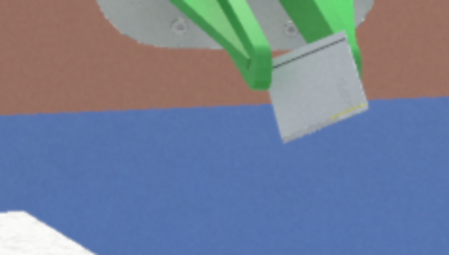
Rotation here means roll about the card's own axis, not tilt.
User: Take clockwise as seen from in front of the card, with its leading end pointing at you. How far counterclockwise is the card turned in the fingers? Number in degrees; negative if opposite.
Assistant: 29
